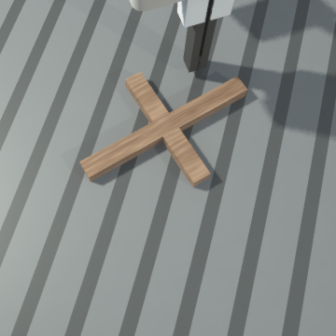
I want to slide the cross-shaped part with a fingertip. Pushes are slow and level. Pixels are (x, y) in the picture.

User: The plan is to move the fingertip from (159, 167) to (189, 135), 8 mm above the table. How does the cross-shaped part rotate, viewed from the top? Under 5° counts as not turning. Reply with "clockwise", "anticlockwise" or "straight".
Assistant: anticlockwise
